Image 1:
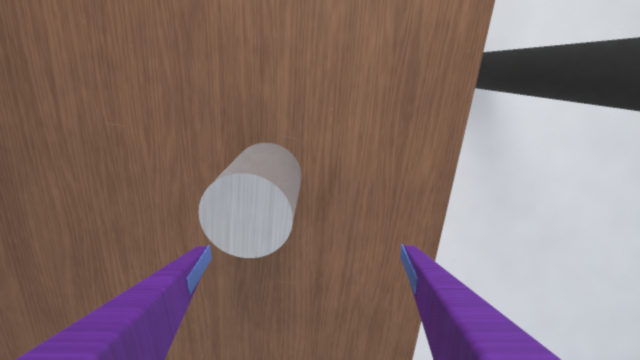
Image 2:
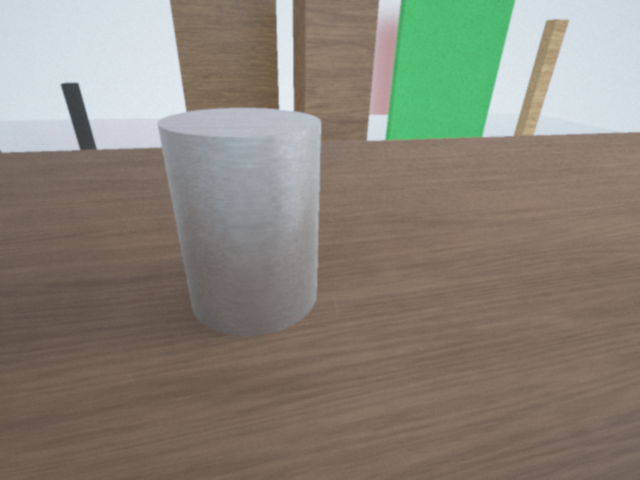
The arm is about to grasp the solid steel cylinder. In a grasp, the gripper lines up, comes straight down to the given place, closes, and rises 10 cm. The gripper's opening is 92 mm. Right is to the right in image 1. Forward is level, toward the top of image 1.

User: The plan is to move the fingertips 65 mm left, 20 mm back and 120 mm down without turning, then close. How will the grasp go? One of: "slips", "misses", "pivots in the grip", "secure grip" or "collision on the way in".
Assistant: collision on the way in

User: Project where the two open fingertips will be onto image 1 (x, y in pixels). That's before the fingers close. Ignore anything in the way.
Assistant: (185, 194) and (291, 193)

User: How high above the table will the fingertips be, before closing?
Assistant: 50 mm
